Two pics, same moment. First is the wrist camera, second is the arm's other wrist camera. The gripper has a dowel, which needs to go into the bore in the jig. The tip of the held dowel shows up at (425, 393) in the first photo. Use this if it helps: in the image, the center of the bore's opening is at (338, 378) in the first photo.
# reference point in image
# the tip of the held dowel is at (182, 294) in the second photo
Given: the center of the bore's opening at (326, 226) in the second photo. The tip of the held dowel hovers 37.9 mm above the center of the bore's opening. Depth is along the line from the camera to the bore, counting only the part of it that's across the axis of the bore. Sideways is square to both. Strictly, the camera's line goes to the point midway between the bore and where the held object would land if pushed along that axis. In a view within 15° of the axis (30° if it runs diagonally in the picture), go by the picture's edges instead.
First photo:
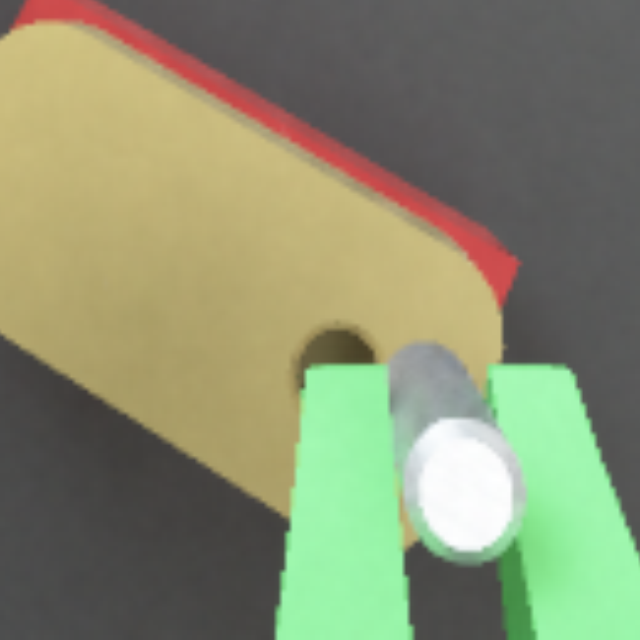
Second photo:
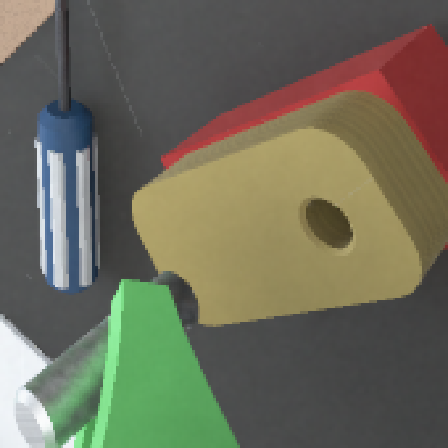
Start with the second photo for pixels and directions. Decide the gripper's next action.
Tilt the dowel's back end 2 deg right, pivoting on its tip. Move the dowel 7.6 mm right and 4.5 mm farther from the camera. Then push it straight in.
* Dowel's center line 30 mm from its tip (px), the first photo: (465, 492)
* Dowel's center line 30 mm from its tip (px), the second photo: (30, 425)
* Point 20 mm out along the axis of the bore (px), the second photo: (269, 288)
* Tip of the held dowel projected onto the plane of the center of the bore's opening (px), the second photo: (305, 177)
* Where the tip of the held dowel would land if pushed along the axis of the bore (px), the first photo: (390, 304)
